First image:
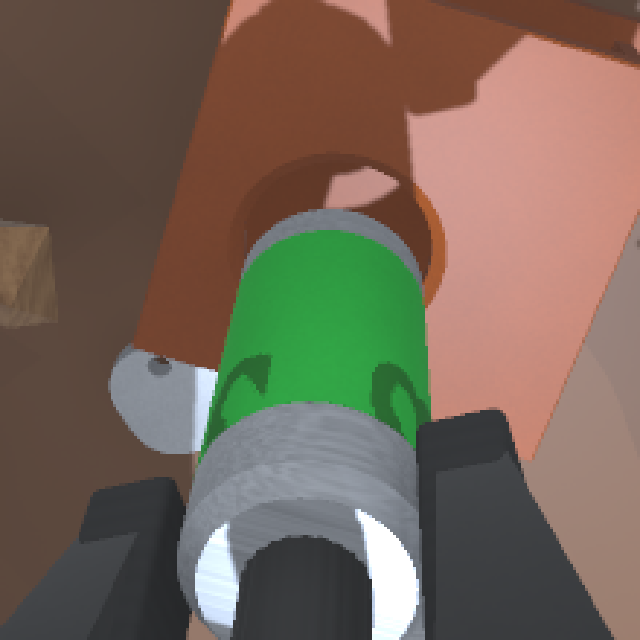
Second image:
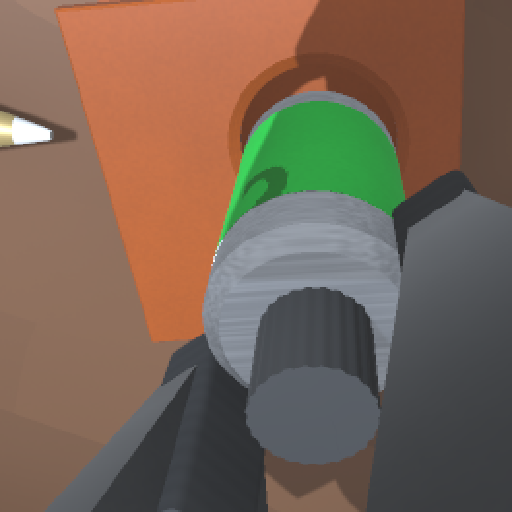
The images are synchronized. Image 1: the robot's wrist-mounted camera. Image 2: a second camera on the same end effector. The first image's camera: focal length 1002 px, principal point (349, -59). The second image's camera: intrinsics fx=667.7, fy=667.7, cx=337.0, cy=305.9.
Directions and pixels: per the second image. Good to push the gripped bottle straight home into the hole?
Yes. It's lined up and straight, so guide it straight in.
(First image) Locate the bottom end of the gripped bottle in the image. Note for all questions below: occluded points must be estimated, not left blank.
(332, 281)
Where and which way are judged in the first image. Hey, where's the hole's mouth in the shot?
(336, 252)
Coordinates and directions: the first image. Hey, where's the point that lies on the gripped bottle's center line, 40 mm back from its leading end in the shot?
(310, 535)
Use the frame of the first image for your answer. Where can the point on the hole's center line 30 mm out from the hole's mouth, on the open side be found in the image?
(323, 406)
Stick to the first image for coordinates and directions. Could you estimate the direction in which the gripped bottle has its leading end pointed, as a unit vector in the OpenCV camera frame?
[0.03, -0.27, 0.96]
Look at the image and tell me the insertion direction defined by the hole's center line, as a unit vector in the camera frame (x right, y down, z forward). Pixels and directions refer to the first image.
[0.04, -0.26, 0.96]
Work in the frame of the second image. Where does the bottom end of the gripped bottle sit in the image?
(320, 162)
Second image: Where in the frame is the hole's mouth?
(319, 147)
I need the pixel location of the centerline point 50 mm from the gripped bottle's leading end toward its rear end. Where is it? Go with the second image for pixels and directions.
(315, 362)
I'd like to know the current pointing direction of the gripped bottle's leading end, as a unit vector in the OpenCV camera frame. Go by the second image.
[-0.01, -0.57, 0.82]
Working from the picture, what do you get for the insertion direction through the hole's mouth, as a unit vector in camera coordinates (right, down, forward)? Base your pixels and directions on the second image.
[-0.02, -0.57, 0.82]
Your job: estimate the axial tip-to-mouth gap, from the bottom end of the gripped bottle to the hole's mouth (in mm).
7 mm
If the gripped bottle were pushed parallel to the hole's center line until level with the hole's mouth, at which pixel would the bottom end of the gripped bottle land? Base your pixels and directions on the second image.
(320, 146)
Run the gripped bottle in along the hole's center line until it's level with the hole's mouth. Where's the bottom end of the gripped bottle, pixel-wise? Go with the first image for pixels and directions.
(334, 253)
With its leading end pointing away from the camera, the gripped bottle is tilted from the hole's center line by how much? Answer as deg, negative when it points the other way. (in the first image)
0
